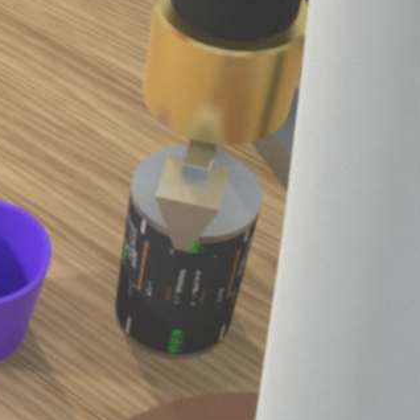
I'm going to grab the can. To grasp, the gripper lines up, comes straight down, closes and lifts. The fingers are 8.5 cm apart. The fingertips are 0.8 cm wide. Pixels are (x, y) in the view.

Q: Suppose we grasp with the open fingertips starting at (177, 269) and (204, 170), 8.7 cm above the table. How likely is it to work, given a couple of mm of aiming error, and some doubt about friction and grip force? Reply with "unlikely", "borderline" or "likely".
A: likely
